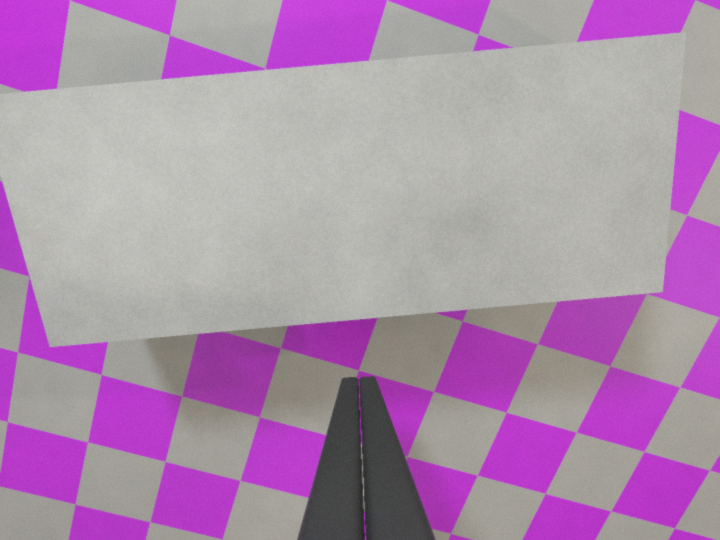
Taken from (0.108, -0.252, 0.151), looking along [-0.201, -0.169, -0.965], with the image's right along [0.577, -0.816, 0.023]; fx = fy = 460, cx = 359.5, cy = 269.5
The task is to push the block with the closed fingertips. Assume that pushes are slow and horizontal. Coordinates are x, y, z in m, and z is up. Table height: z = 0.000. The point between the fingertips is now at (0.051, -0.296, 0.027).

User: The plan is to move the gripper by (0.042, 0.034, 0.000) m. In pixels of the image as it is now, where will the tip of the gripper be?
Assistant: (346, 213)

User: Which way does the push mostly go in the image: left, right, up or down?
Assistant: up

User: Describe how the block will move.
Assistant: It slides along with almost no turn.

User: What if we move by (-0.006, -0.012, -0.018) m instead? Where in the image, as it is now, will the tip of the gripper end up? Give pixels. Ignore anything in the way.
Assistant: (375, 397)

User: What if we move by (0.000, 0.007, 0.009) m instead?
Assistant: (340, 397)
